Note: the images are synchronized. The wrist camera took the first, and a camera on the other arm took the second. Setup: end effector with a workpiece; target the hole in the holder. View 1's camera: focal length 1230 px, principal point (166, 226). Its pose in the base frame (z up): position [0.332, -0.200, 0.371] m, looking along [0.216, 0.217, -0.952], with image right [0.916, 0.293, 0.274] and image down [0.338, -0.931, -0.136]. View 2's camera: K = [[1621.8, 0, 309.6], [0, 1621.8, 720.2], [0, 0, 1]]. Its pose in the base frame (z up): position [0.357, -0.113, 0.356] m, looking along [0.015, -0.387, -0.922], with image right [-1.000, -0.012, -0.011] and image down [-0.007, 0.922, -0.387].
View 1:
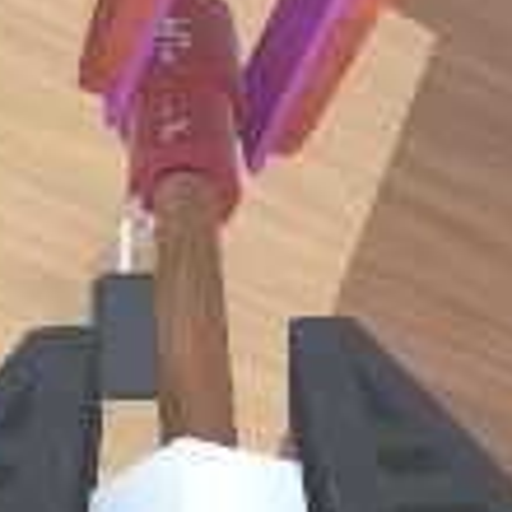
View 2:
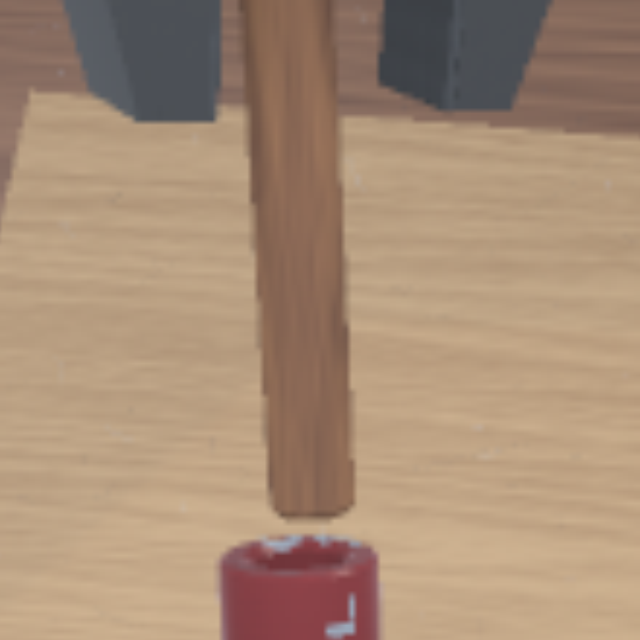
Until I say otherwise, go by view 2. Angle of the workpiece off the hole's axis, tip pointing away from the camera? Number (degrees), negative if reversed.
-1
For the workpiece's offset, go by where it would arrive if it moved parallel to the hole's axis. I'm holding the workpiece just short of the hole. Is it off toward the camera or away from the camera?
It's off toward the camera.
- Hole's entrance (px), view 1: (184, 195)
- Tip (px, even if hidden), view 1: (184, 191)
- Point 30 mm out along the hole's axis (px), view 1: (191, 403)
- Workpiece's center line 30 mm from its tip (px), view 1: (197, 412)
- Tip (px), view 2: (313, 513)
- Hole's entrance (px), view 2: (298, 554)
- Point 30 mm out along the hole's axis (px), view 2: (280, 112)
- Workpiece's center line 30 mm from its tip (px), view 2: (289, 52)
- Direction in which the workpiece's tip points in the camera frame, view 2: [0.05, 0.94, 0.34]
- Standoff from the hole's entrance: 3.6 mm
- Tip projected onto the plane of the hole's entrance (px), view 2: (314, 563)
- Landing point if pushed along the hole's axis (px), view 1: (183, 171)
